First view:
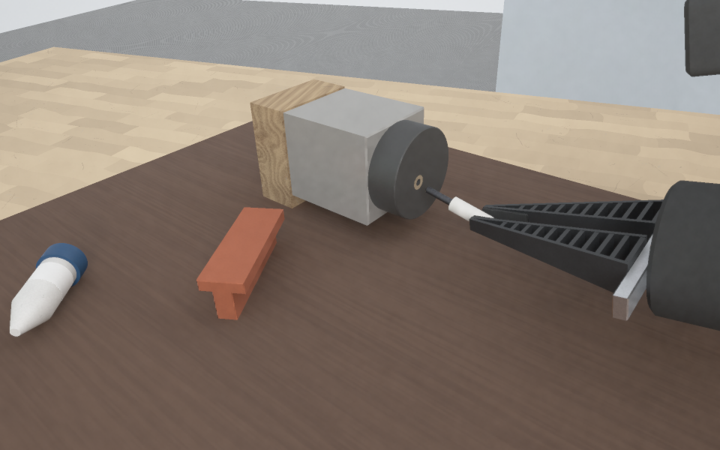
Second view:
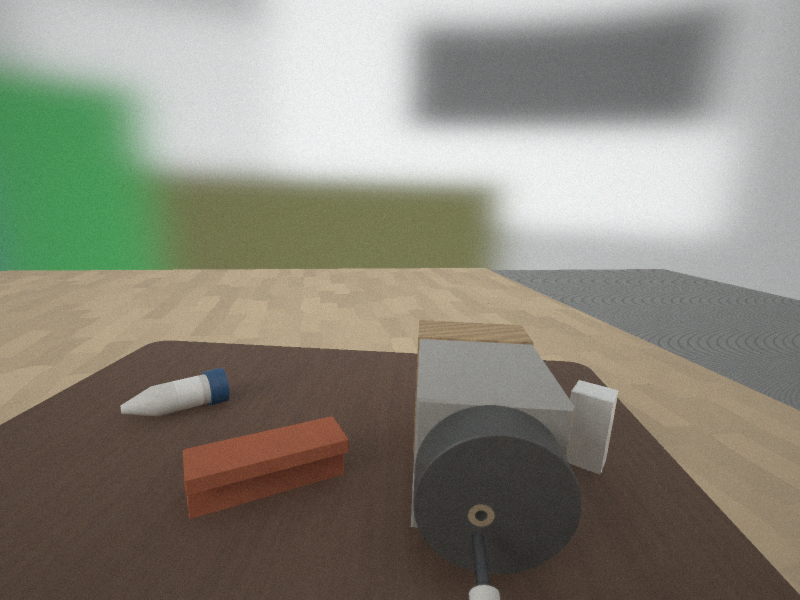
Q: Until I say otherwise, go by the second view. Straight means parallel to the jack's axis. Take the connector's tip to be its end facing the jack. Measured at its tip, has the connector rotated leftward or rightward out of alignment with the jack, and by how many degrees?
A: Rightward, 2°
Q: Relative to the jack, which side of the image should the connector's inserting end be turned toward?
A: Left
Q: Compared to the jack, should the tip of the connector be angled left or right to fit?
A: Left.
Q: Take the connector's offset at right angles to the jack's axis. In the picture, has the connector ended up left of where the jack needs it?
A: Yes
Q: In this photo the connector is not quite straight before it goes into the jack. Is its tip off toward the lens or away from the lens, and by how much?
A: Toward the lens, 12°
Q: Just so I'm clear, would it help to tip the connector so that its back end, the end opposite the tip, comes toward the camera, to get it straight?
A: Yes
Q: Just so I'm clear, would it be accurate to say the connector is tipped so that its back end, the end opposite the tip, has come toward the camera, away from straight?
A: No
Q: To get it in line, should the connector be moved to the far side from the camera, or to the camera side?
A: To the camera side, 0.8 mm.
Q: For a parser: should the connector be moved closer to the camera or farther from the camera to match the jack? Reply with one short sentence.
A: It should be moved closer to the camera.
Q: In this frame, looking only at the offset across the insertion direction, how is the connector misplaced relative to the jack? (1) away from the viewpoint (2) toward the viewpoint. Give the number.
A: 1
